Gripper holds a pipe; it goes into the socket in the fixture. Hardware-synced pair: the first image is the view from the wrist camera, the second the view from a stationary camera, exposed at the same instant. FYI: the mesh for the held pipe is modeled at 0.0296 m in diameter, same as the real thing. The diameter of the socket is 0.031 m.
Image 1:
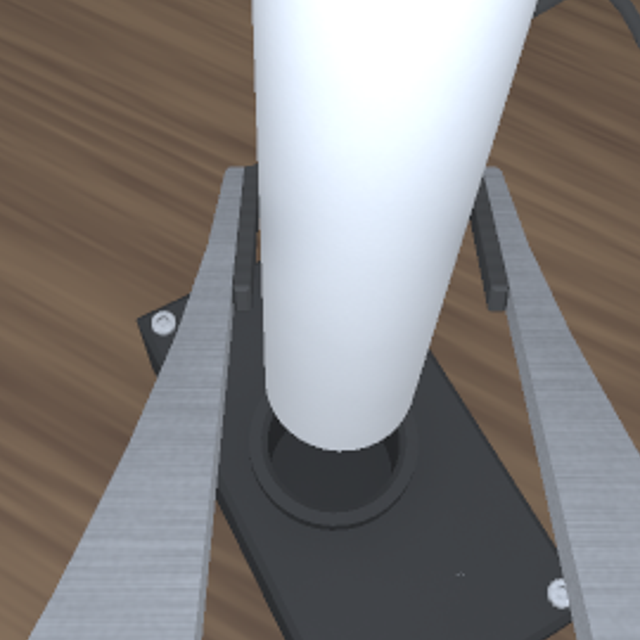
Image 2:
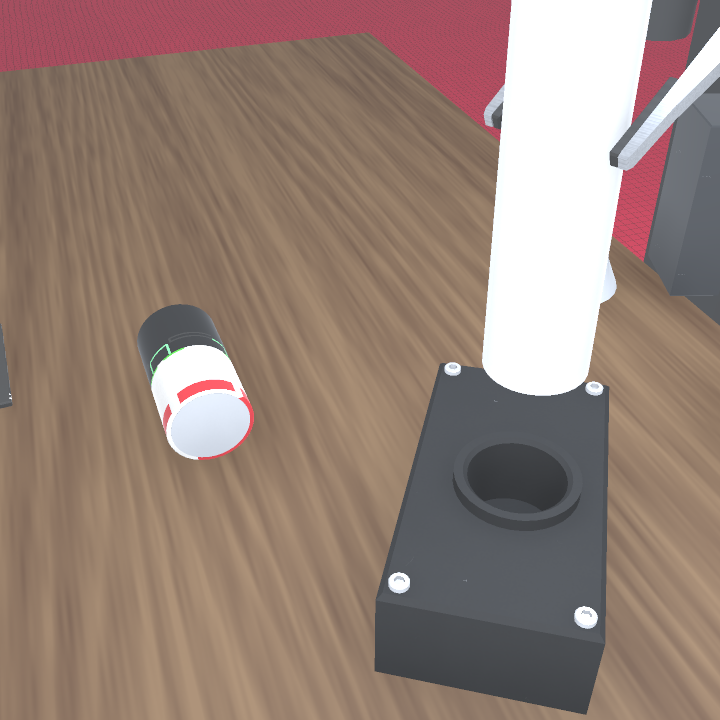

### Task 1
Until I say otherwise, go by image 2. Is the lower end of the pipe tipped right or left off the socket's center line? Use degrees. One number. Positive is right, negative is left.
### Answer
1
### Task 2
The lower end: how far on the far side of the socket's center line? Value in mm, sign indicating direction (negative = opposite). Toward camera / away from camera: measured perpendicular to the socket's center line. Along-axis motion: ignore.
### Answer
1
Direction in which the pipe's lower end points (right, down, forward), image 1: [-0.03, 0.52, 0.86]
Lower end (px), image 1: (340, 377)
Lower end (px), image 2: (535, 362)
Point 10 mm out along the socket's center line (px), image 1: (335, 425)
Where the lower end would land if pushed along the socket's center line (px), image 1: (334, 443)
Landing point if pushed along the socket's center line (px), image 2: (519, 471)
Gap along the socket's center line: 42 mm
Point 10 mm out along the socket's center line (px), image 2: (521, 449)
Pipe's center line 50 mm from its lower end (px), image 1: (355, 261)
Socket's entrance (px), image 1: (333, 439)
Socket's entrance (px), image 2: (517, 473)
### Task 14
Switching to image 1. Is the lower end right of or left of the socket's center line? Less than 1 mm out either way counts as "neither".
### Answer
neither
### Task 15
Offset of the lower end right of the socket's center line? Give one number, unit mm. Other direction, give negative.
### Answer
0
